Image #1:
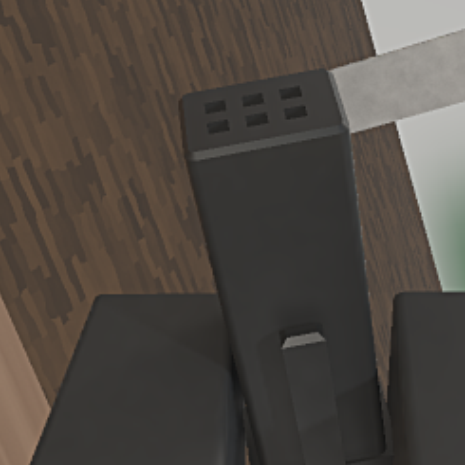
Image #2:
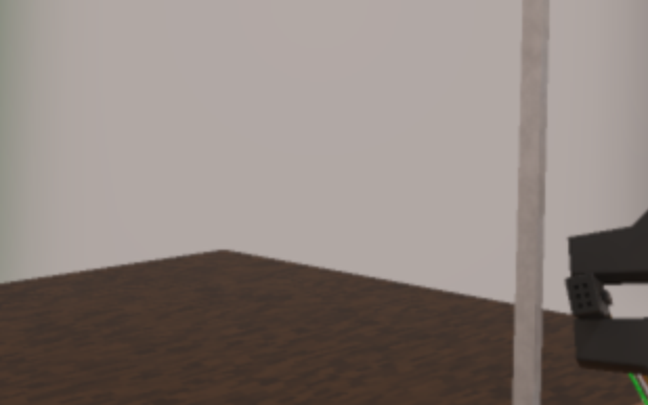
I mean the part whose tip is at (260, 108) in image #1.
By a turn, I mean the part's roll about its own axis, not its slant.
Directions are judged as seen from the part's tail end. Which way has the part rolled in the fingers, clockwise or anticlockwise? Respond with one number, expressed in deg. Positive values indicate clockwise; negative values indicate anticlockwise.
8
